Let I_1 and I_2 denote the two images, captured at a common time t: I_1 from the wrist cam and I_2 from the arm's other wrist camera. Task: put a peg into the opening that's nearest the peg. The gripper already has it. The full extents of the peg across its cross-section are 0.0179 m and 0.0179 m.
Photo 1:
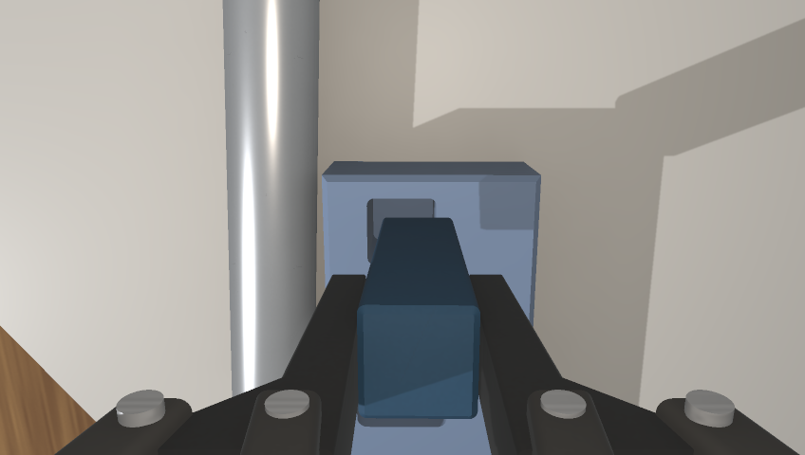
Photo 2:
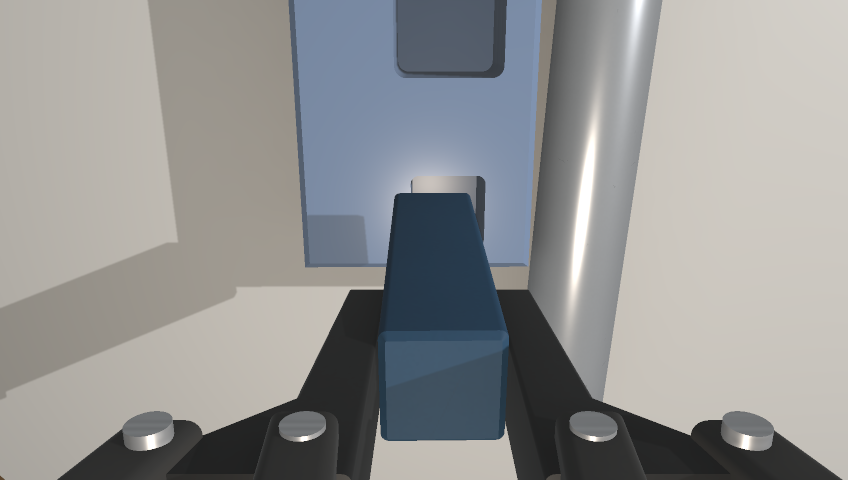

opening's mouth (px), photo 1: (401, 232)
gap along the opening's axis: 16.3 mm
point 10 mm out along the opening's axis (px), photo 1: (400, 241)
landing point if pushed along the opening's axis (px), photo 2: (431, 209)
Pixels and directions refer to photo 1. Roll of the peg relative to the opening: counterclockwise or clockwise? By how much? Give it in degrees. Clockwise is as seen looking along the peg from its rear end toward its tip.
0°
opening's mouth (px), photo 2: (447, 212)
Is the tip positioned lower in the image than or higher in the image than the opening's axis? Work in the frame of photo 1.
lower
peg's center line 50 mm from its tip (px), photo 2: (438, 326)
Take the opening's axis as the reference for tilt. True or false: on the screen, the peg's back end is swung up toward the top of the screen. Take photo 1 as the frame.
True
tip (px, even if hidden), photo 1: (417, 250)
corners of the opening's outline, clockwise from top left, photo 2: (410, 175), (485, 175), (483, 246), (411, 247)
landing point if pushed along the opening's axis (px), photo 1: (416, 234)
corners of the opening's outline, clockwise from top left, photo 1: (366, 198), (436, 198), (435, 265), (367, 265)
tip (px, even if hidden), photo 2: (432, 227)
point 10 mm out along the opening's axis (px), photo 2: (449, 222)
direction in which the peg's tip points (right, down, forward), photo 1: [0.02, -0.20, 0.98]
